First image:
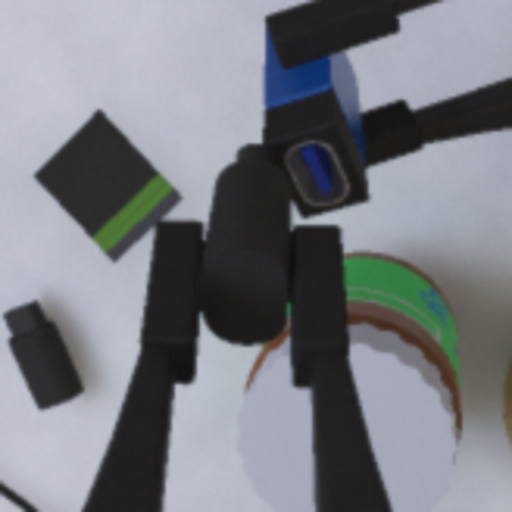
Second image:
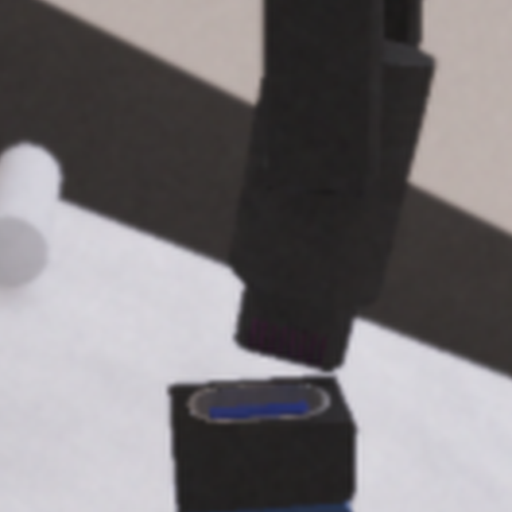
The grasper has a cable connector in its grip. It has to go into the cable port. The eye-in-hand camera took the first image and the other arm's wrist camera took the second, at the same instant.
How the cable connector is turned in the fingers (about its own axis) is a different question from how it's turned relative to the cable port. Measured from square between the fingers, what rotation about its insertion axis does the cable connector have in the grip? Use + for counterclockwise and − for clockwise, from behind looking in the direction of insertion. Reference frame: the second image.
5°

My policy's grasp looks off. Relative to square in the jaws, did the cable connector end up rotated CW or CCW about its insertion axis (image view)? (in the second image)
CCW

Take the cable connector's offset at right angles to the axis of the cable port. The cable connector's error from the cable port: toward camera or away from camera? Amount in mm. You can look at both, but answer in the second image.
Away from camera, 9 mm.

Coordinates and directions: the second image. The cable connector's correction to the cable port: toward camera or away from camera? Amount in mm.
Toward camera, 9 mm.

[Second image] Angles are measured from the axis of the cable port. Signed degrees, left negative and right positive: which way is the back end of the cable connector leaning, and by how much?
+11°

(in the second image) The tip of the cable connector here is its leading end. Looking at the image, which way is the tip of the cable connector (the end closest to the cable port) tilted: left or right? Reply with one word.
left

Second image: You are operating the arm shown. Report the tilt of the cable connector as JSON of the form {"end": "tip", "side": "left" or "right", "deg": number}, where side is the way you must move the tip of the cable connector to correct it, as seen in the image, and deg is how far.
{"end": "tip", "side": "right", "deg": 11}

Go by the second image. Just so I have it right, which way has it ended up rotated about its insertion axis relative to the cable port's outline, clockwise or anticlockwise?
Clockwise

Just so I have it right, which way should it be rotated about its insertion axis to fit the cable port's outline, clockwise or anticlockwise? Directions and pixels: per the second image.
Anticlockwise

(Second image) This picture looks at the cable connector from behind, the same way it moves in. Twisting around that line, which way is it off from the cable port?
Clockwise.

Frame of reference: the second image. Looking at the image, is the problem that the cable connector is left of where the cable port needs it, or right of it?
It's right of it.

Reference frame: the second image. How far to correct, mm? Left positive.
3 mm

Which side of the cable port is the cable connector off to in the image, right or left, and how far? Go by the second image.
Right, 3 mm
